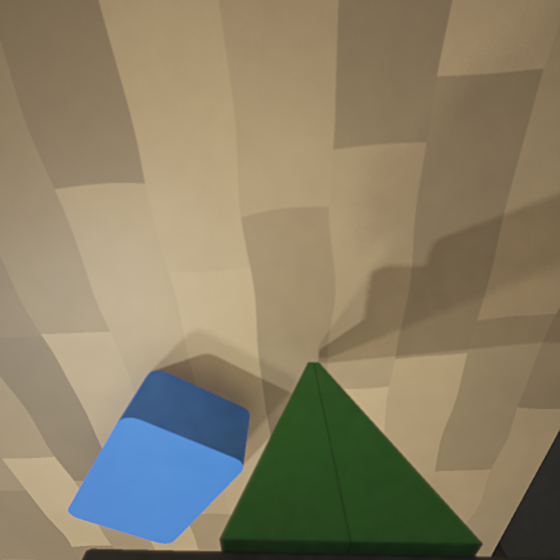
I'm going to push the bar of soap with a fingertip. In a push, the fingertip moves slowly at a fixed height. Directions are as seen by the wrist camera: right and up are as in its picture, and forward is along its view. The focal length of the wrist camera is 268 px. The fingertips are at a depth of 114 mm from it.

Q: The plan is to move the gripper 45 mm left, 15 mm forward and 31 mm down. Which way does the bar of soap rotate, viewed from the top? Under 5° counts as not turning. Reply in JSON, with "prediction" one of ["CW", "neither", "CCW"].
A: {"prediction": "neither"}

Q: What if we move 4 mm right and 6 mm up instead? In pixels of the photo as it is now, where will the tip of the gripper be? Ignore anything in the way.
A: (322, 353)
